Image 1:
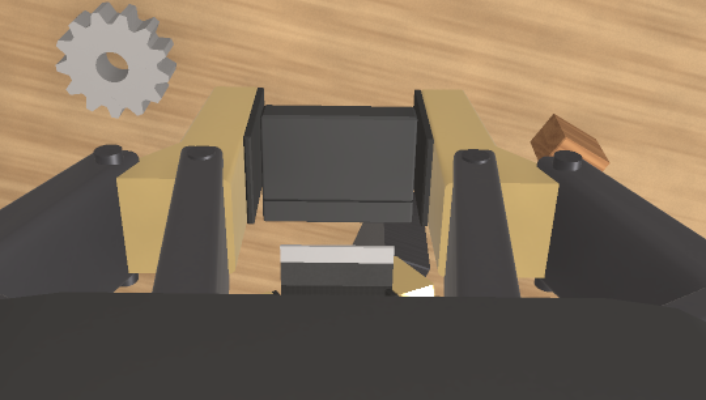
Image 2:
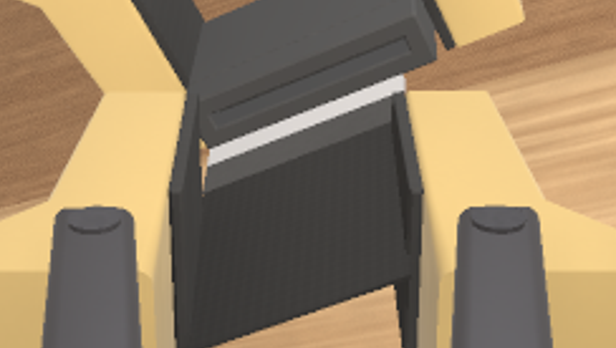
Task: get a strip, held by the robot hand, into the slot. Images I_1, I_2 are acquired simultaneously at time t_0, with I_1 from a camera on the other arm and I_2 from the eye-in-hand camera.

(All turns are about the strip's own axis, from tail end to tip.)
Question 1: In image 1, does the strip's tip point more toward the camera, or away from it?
toward

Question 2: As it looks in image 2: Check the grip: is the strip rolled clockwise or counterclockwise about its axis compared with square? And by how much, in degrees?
25° counterclockwise

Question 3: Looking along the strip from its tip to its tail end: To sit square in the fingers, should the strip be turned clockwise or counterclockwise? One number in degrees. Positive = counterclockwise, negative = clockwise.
25
